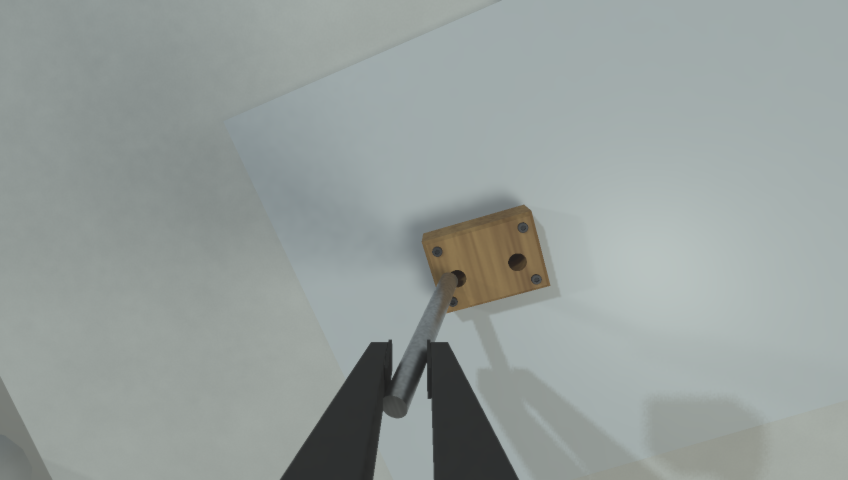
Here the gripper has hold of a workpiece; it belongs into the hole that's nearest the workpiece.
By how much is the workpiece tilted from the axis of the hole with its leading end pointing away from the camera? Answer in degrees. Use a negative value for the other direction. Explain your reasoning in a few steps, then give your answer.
Leading end at (449,280)
50 mm back along its center line: (418,350)
If it were straight, that would be at (452,332)
The difference has a component of 17.7 px further from the camera
At about 2.83 px/mm, that's 17.7 / 2.83 = 6.3 mm
Its tail end leans asin(6.3 / 50) = 7° that way, so its leading end points nearer to the camera
Answer: -7

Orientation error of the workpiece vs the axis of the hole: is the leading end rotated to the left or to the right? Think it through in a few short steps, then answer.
Leading end at (449,280)
50 mm back along its center line: (418,350)
If it were straight, that would be at (452,332)
The difference has a component of 35.1 px to the left
At about 3.07 px/mm, that's 35.1 / 3.07 = 11.4 mm
Its tail end leans asin(11.4 / 50) = 13° that way, so its leading end points to the right
Answer: Right

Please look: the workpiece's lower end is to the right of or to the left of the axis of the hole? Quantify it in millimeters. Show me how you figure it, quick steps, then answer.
Leading end at (449,280), hole at (457,278)
Gap along the axis ≈ 1.2 mm
Pushed straight in, it lands at (449,279)
Its miss has a component of 8.0 px to the left
Scale that way ≈ 2.29 px/mm
Offset = 8.0 / 2.29 = 3.5 mm
Answer: Left, 3.5 mm

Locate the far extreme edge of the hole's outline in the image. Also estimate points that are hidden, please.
(457,287)

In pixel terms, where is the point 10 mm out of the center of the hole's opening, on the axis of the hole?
(458,286)
